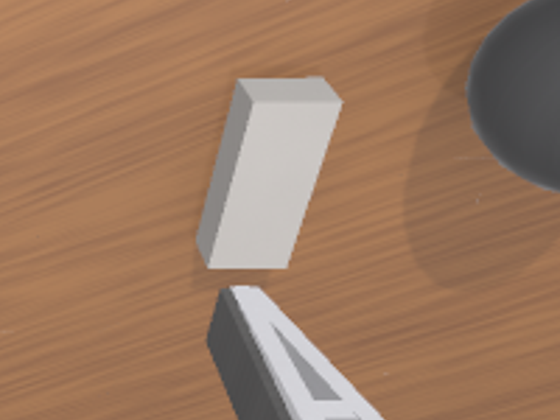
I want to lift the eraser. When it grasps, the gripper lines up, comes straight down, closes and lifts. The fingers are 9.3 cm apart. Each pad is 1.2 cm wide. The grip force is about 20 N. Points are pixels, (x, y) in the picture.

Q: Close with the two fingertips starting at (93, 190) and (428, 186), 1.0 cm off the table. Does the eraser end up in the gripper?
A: Yes
